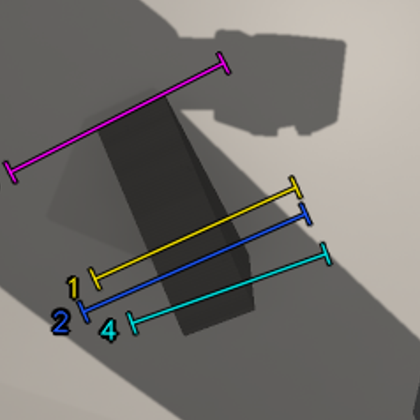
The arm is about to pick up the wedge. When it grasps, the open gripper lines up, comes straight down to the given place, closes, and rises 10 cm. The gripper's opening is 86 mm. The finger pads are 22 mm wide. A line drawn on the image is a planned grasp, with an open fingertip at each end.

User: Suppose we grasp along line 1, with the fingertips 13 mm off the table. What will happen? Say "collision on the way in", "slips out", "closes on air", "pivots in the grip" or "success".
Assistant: success
